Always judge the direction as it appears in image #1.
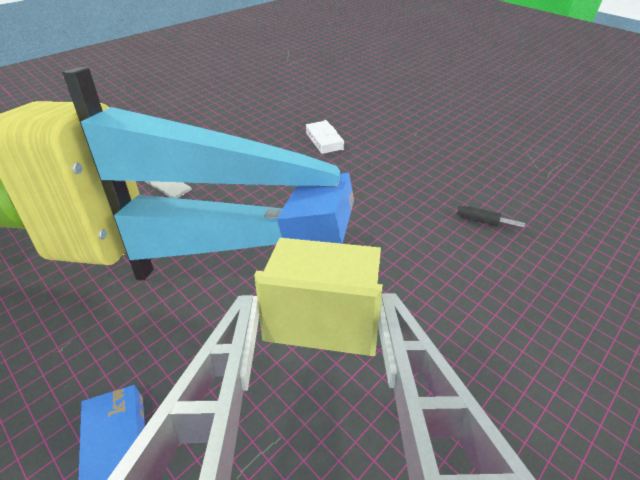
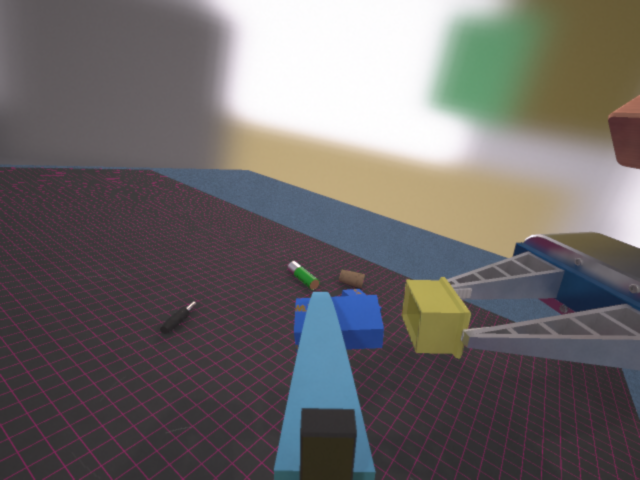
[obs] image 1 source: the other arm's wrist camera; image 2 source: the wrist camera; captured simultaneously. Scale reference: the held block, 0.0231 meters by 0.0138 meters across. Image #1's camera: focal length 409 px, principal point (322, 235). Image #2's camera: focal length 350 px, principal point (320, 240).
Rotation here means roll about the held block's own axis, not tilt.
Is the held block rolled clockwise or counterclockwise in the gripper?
counterclockwise
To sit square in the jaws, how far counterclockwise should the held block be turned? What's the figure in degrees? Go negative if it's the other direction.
-11
